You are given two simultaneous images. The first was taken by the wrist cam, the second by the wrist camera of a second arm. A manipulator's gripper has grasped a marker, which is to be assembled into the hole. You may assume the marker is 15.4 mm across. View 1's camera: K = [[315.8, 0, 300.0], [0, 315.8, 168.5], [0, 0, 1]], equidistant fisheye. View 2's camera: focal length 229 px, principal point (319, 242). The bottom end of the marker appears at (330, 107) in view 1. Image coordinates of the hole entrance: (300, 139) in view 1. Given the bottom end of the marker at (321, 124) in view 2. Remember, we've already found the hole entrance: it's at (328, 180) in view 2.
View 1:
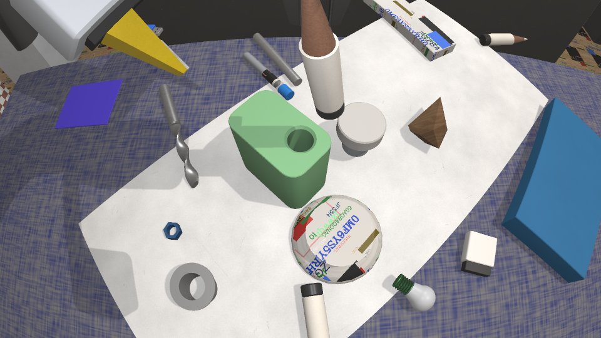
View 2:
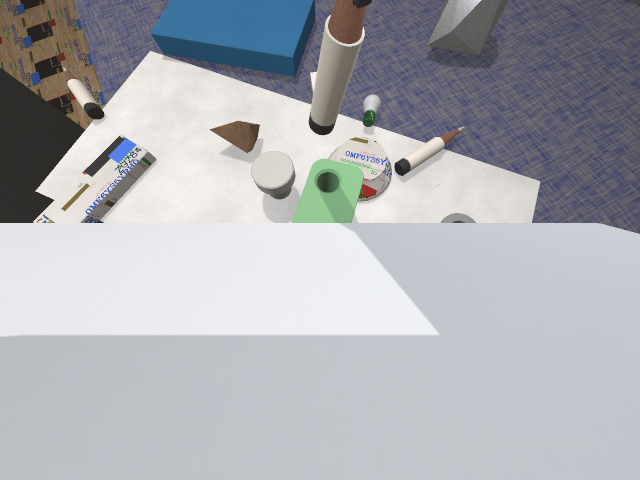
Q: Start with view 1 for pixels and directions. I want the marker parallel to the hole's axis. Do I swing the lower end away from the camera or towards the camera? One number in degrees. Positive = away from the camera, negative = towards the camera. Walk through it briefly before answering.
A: If it were straight, the marker would be seen about 36° from end-on
It's seen about 28° from end-on
Its rear end leans 36 - 28 = 8° towards the camera, so its lower end points away from the camera
So: -8
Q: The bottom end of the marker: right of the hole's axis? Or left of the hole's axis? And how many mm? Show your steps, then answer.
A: Lower end at (330, 107), hole at (300, 139)
Gap along the axis ≈ 37.9 mm
Pushed straight in, it lands at (325, 142)
Its miss has a component of 25.8 px right
Scale that way ≈ 1.58 px/mm
Offset = 25.8 / 1.58 = 16.3 mm
So: Right, 16.3 mm
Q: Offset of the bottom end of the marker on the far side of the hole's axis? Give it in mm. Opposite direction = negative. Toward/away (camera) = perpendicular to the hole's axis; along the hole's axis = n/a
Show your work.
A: View 1: lower end at (330, 107), hole at (300, 139)
View 2: lower end at (321, 124), hole at (328, 180)
Let g be the gap along the axis, d the offset away from view 1's camera, and s the offset to the right in view 1
s ≈ 16.3 mm
In view 1 it looks 16.2 mm out along the axis: 0.5 g + 0.86 d - 0.07 s = 16.2
In view 2 it looks 32.4 mm out along the axis: 0.5 g - 0.37 d + 0.78 s = 32.4
Solving: g = 38.0 mm, d = -1.9 mm
So: -1.9
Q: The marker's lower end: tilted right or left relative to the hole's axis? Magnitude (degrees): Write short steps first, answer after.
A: Lower end at (330, 107)
50 mm back along its center line: (319, 48)
If it were straight, that would be at (338, 36)
The difference has a component of 18.6 px left
At about 2.53 px/mm, that's 18.6 / 2.53 = 7.4 mm
Its rear end leans asin(7.4 / 50) = 9° that way, so its lower end points right
So: Right, 9 degrees
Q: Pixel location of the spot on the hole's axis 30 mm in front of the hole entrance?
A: (299, 111)
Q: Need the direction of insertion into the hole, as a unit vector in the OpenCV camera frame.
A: [0.01, 0.42, 0.91]
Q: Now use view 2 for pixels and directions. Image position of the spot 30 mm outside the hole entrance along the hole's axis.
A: (328, 155)
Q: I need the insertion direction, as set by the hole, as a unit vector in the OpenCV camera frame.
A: [0.02, 0.26, 0.97]
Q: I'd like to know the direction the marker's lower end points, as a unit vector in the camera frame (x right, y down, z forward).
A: [-0.16, 0.18, 0.97]
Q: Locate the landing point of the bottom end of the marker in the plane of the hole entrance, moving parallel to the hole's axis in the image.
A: (321, 162)
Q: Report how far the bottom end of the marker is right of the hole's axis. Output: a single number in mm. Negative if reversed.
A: -4.8
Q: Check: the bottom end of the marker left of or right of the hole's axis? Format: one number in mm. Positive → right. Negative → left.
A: -4.8
